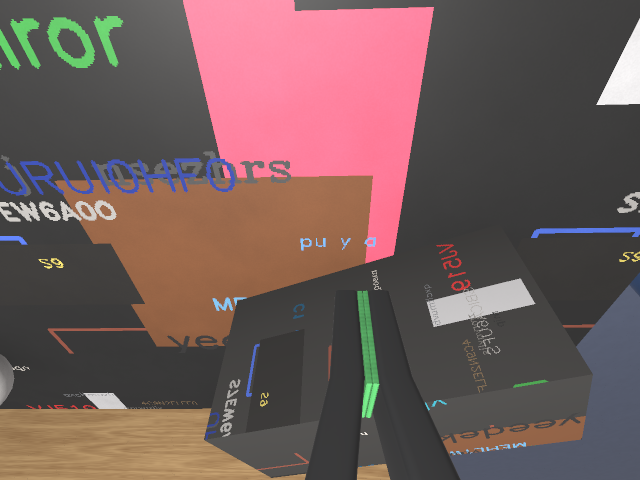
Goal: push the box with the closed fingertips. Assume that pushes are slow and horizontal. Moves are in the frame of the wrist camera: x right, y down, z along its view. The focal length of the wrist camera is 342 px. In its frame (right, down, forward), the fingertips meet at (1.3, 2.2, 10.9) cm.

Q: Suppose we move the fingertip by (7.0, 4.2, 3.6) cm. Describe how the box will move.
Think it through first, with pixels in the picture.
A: The push goes from (360, 309) to (516, 390).
In the picture, it goes mostly right.
The center of mass is at (379, 358). Projected to the push's height, it's at (388, 425).
The push's line passes above the center of mass.
Pushing right, above the center of mass, turns it clockwise.
Answer: It slides, and turns clockwise by about 15° (seen from above).
